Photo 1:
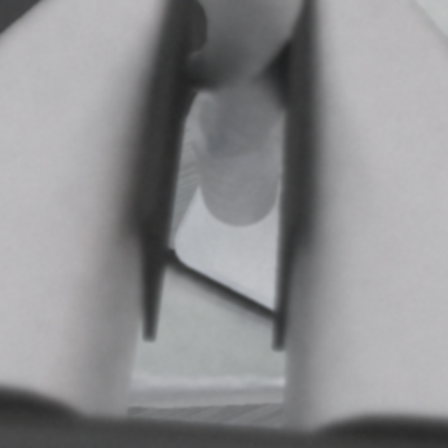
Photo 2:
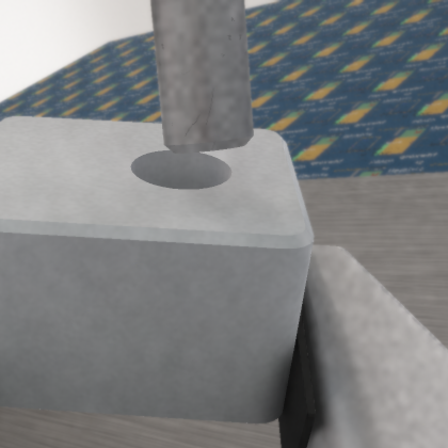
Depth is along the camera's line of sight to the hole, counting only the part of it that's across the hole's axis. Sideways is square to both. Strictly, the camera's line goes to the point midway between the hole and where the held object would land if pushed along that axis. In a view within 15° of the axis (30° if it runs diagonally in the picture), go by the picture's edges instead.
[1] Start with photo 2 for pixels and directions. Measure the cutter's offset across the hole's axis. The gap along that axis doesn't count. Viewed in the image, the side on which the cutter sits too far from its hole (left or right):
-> Right

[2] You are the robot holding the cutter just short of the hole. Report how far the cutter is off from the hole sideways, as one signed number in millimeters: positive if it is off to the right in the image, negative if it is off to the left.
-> +2.8 mm

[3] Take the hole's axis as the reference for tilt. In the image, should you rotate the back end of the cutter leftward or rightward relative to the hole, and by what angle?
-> Rightward, 10°

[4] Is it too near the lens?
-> Yes

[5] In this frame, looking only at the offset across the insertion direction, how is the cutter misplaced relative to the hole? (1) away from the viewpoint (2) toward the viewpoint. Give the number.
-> 2

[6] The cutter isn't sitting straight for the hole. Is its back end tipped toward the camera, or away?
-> Away

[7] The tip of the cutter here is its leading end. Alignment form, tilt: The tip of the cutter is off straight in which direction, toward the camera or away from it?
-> The tip is off straight by 18° toward the camera.

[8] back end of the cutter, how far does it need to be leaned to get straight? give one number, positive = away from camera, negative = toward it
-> -18°
